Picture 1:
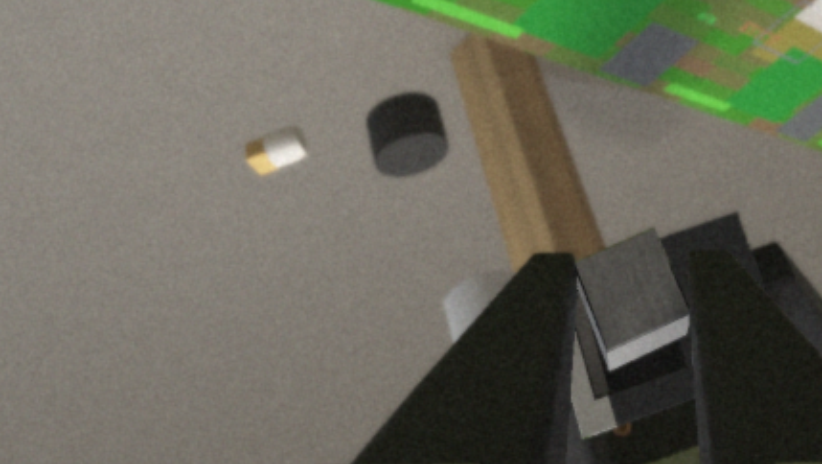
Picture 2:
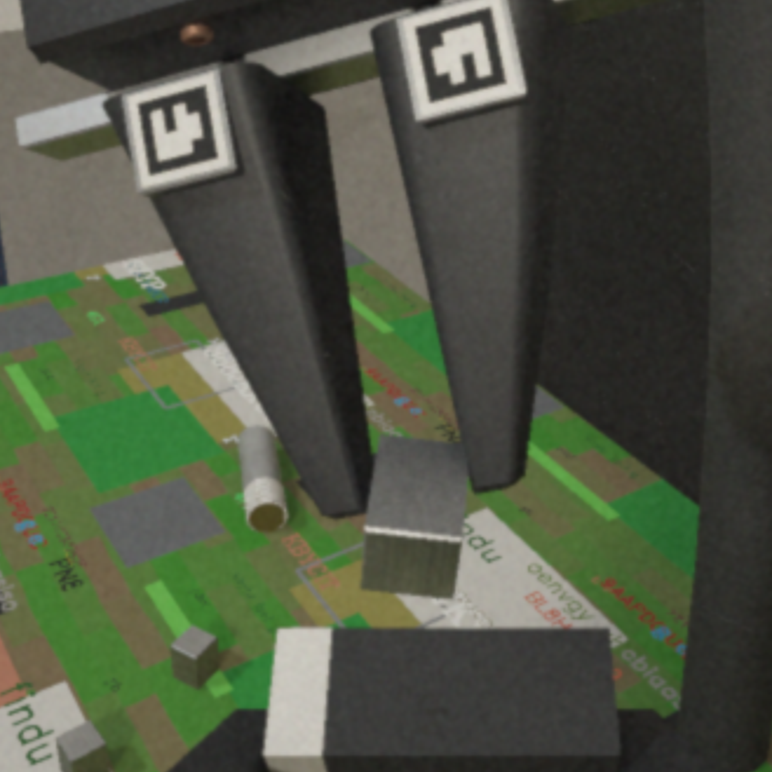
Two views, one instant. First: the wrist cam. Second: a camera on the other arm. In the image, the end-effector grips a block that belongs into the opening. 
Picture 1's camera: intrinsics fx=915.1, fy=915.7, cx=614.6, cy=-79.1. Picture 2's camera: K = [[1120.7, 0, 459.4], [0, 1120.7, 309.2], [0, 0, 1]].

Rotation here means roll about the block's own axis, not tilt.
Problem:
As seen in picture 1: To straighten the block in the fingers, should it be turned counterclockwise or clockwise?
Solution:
Clockwise

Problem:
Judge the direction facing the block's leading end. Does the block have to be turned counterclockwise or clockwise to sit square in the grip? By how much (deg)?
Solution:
23° counterclockwise
